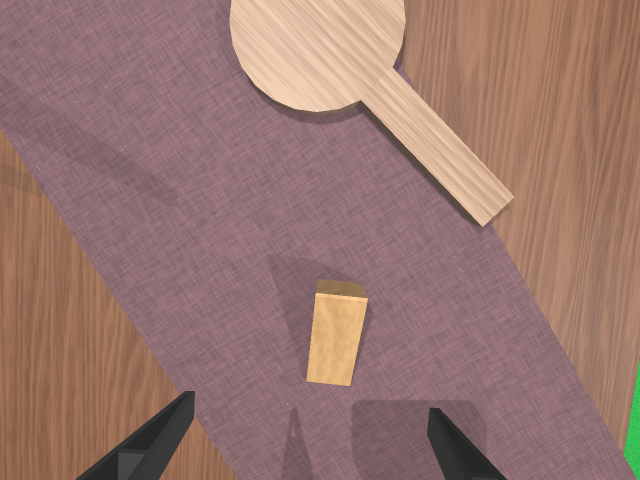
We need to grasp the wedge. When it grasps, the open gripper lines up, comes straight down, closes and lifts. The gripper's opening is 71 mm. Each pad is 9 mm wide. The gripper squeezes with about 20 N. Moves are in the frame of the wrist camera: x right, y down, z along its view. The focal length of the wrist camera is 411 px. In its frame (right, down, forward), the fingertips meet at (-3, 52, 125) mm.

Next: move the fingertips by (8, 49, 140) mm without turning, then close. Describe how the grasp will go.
The fingers miss it, and close on air.

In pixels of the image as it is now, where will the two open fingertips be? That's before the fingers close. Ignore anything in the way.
(273, 393) and (383, 401)

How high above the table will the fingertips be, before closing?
13 mm

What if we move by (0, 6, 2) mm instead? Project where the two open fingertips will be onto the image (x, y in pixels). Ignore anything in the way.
(196, 422) and (426, 438)

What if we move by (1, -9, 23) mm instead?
(216, 353) and (413, 366)

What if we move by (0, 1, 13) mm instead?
(206, 392) and (418, 406)

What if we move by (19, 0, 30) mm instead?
(270, 372) and (458, 385)

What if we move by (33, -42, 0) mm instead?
(303, 265) and (537, 281)

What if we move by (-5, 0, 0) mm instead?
(177, 404) and (411, 420)
